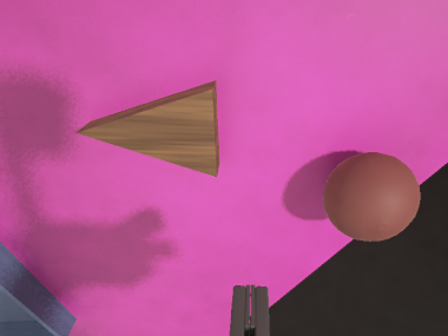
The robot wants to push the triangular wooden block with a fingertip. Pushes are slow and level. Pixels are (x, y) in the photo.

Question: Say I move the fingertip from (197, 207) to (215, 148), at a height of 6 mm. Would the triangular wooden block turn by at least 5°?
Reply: Yes.
